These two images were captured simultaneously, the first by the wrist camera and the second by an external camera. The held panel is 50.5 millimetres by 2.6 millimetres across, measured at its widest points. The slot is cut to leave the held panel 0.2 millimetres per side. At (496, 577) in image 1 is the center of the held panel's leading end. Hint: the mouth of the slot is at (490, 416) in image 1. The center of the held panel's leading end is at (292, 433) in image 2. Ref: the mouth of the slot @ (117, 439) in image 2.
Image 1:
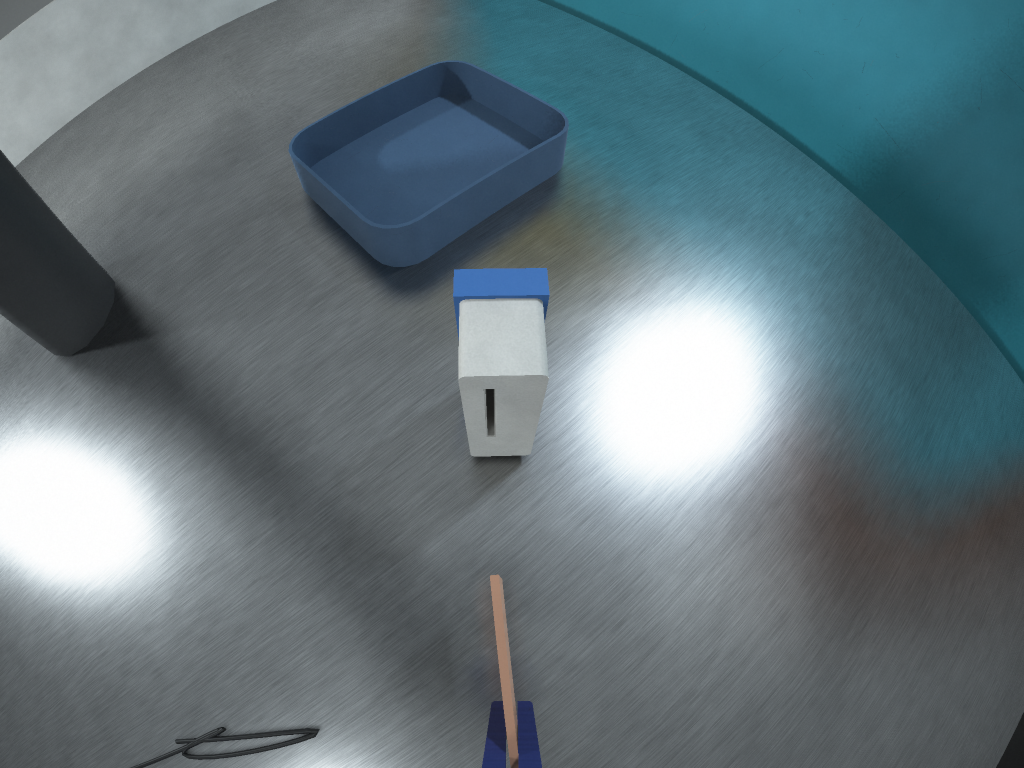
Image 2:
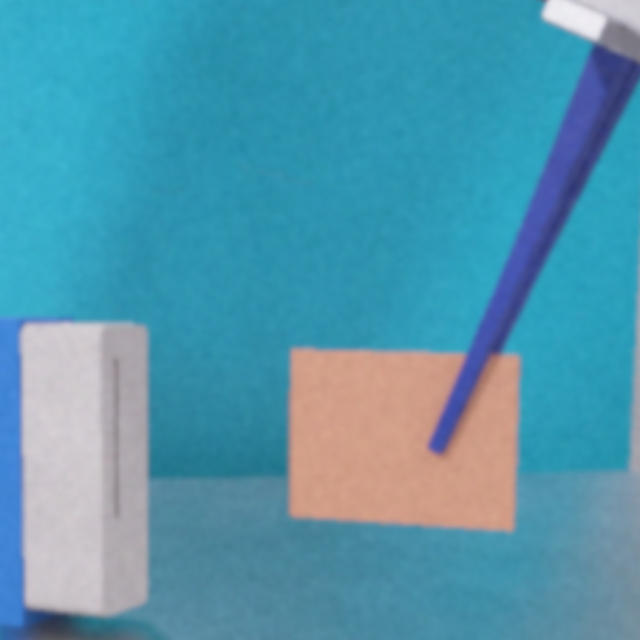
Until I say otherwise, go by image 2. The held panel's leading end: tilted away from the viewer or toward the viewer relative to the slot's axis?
toward

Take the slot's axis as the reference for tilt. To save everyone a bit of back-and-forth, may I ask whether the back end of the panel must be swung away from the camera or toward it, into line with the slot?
Toward
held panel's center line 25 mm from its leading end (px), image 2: (370, 437)
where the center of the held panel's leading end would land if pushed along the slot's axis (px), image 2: (118, 424)
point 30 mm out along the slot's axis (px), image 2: (200, 444)
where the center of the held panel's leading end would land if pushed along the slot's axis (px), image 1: (492, 411)
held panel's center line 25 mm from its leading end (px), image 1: (504, 648)

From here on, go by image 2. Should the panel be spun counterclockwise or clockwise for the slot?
Clockwise

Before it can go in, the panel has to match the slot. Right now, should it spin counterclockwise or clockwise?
clockwise
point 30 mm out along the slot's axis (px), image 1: (492, 493)
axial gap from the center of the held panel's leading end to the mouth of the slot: 60.9 mm
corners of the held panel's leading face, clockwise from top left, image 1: (489, 575), (498, 574), (502, 578), (495, 579)

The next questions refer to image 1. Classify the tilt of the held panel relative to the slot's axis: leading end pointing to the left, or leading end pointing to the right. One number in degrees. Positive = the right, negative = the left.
-4

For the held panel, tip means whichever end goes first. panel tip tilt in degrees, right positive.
-4
